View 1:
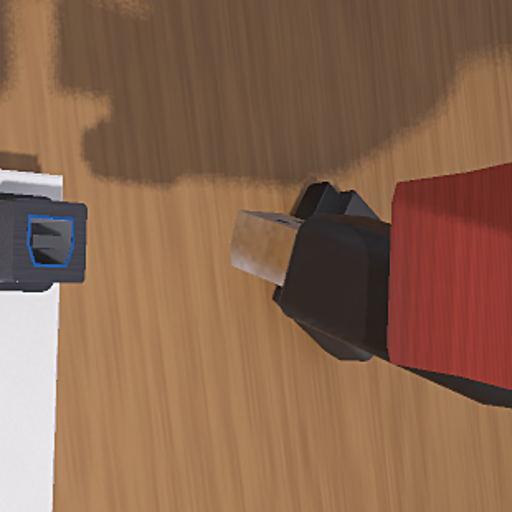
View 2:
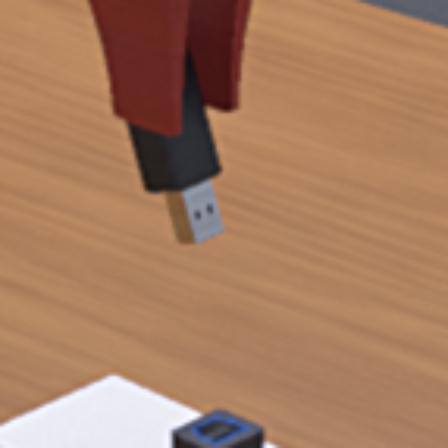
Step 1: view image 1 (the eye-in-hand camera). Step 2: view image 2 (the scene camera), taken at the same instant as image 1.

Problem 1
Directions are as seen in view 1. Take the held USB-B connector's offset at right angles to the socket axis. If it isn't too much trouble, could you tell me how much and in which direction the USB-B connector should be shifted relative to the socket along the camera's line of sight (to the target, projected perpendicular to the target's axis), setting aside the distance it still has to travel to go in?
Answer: 2.7 mm toward the camera
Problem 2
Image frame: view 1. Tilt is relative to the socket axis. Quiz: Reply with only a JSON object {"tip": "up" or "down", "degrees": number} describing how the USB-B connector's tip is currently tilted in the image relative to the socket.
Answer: {"tip": "up", "degrees": 16}
